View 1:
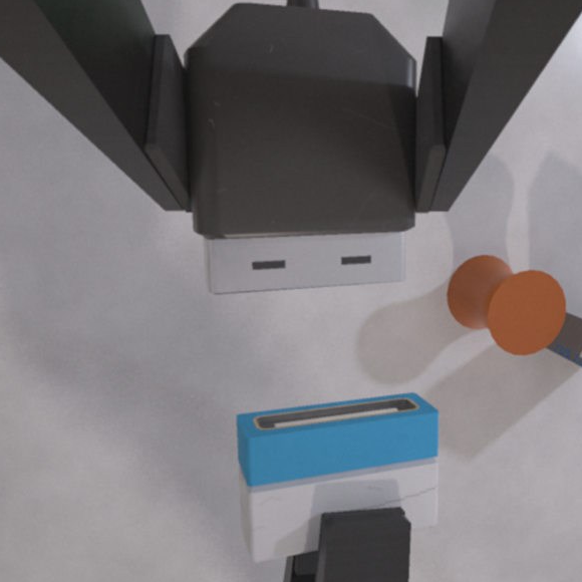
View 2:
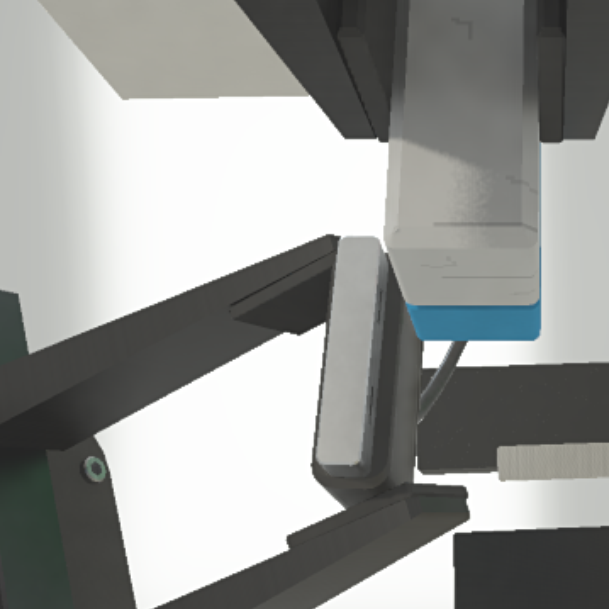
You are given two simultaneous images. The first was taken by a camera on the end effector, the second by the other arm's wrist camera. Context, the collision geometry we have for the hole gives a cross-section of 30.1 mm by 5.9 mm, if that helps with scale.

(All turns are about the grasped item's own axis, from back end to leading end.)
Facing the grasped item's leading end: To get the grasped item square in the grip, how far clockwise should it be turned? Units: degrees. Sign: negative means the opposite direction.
-20
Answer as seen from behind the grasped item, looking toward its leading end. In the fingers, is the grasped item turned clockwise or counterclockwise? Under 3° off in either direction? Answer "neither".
Counterclockwise
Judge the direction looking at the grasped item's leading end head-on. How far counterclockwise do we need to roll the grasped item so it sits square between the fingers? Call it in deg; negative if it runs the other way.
20
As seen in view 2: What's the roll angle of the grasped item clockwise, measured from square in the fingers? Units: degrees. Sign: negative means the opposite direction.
20
